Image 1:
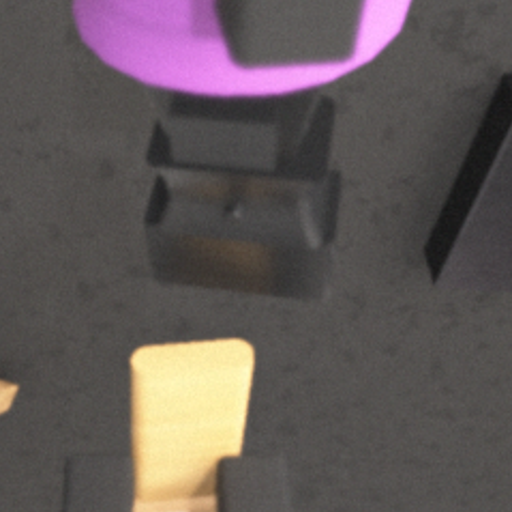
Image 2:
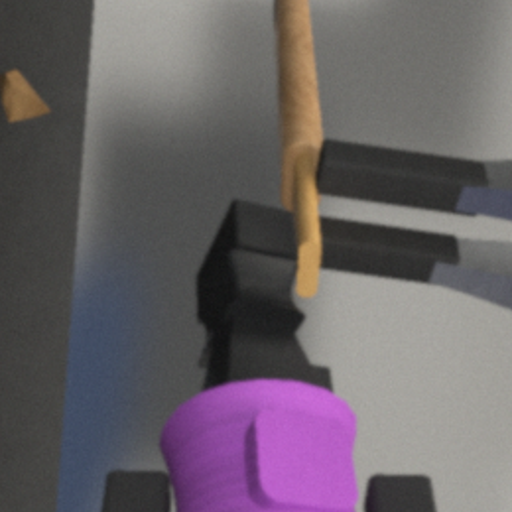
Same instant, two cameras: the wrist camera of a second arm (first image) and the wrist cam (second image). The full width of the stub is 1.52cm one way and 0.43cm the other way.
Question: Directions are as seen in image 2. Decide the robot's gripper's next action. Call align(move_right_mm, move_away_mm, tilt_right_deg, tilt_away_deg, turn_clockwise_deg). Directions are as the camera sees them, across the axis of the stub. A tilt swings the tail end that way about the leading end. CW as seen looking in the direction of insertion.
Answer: align(12.9, 9.7, -3, -7, -19)
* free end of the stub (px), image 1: [192, 357]
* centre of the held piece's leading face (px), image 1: [245, 256]
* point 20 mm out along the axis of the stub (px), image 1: [200, 245]
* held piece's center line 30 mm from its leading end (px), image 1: [240, 85]
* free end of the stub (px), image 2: [308, 270]
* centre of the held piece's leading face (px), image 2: [242, 245]
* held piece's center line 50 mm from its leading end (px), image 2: [260, 478]
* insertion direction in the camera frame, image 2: [0.01, -0.67, 0.74]
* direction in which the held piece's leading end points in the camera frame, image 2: [-0.06, -0.75, 0.66]
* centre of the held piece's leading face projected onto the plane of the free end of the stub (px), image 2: [242, 235]
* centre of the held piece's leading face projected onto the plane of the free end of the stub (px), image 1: [243, 271]
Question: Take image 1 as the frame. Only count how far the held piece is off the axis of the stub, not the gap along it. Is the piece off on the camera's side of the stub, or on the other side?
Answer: the other side
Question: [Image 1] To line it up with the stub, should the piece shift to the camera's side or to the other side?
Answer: the camera's side
